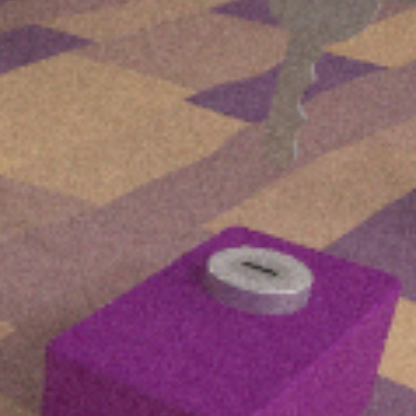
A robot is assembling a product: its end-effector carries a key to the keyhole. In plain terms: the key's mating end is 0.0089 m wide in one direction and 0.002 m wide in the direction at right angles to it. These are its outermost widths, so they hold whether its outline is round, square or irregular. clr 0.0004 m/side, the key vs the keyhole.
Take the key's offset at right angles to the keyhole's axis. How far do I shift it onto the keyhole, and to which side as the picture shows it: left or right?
1.5 mm to the right
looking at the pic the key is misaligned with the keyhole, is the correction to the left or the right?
to the right
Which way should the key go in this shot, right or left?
It should go right.
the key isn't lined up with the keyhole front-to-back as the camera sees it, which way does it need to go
back, away from the camera
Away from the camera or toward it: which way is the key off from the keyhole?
toward
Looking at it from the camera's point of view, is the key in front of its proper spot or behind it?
front
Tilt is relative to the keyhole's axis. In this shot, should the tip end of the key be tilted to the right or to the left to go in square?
It should be tilted to the right.
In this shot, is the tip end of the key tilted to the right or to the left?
It's tilted to the left.
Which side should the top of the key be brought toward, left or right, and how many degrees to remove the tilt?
Left, 4°
